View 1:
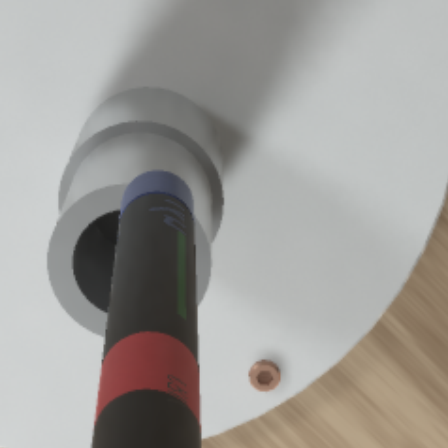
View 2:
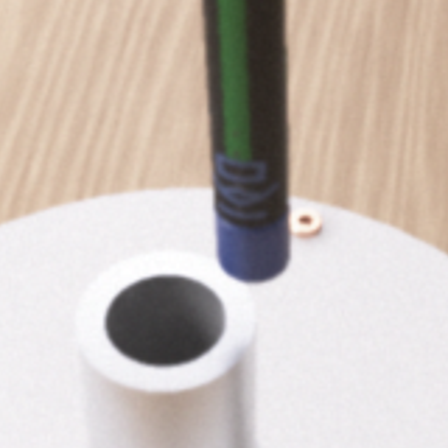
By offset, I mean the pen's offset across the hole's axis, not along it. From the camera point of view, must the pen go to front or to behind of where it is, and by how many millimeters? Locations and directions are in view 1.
To behind, 12.4 mm

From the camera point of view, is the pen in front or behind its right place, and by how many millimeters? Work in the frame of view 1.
In front, 12.4 mm

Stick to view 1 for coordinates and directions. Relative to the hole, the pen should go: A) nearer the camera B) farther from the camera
B

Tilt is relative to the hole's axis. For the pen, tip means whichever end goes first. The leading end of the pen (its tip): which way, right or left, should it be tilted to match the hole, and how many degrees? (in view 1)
Right, 2°

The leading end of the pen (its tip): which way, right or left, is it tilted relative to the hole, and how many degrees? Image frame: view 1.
Left, 2°

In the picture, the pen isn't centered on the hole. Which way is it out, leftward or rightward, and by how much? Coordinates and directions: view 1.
Rightward, 2.7 mm

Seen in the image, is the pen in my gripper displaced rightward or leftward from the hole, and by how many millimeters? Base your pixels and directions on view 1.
Rightward, 2.7 mm

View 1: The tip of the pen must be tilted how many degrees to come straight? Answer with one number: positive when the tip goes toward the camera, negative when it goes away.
-2°
